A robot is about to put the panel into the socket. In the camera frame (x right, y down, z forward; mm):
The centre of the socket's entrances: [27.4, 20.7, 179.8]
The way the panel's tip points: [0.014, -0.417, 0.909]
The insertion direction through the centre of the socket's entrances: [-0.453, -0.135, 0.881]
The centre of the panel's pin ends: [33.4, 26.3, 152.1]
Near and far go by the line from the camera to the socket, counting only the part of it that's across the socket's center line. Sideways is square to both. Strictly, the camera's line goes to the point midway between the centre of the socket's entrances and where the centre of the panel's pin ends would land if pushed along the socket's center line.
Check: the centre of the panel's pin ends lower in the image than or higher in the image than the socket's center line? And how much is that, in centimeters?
Lower, 0.45 cm
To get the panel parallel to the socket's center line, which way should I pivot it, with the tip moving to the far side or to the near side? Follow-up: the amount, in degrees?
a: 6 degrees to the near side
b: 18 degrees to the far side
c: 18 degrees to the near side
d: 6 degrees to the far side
c
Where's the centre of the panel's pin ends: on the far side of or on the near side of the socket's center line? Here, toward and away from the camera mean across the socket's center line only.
Near side
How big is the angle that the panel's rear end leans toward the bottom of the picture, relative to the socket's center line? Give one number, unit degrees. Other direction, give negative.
26
